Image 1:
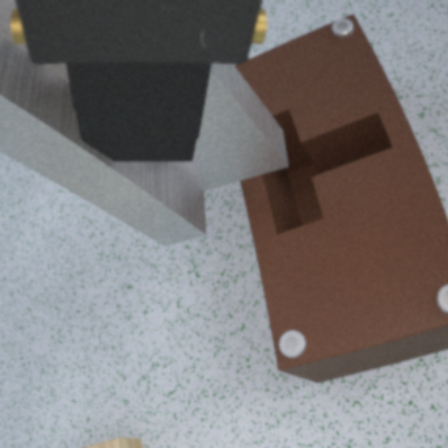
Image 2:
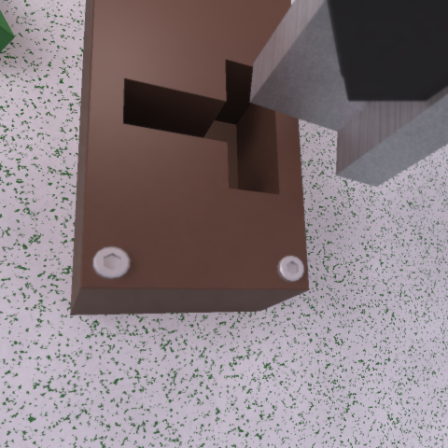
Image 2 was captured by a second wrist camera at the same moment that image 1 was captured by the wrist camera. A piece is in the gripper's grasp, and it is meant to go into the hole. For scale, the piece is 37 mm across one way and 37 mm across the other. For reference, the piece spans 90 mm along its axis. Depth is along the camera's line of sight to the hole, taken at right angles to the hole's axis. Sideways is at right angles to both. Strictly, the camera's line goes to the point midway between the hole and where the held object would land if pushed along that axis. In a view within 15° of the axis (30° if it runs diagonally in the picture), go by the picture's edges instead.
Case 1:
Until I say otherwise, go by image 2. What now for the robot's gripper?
Turn the piece 6.5° anticlockwise, as seen from its upper end. Move the piece 20.3 mm to the left and 15.2 mm toward the viewer. Then push it straight in.
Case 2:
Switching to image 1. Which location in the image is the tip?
(223, 169)
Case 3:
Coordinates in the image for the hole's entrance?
(323, 153)
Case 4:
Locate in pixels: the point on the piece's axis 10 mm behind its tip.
(205, 152)
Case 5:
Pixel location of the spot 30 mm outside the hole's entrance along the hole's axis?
(284, 93)
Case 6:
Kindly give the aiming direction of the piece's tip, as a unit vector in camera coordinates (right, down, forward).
[0.58, 0.22, 0.78]
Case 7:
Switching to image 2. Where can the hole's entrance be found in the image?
(206, 117)
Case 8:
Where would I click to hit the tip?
(317, 108)
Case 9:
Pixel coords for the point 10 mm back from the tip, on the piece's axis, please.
(335, 91)
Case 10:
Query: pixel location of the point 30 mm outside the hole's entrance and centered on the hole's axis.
(244, 52)
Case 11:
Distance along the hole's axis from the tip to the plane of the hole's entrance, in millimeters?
13.3 mm
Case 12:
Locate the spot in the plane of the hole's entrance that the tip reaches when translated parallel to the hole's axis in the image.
(297, 130)
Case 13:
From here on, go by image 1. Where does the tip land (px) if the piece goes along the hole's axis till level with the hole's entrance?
(243, 189)
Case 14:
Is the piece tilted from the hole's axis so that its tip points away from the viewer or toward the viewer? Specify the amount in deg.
Toward, 1.2°
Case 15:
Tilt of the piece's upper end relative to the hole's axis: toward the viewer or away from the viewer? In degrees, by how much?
Away, 1.2°
